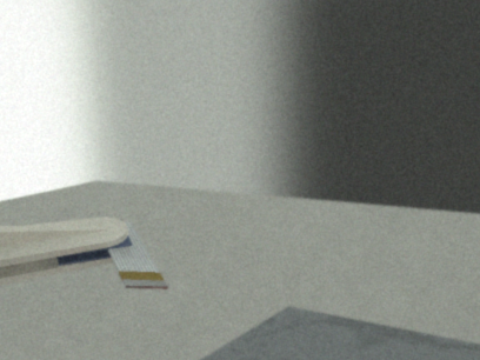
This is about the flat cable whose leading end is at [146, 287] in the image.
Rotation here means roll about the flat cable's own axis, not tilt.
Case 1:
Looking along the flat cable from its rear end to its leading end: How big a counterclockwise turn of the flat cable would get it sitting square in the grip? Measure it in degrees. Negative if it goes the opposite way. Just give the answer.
-14
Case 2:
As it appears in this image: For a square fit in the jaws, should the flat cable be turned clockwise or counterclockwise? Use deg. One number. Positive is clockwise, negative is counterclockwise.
-14
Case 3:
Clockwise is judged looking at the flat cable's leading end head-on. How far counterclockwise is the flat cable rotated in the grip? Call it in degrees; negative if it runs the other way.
-14
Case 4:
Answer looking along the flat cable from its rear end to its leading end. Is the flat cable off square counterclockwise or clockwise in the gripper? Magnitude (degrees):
counterclockwise, 14°
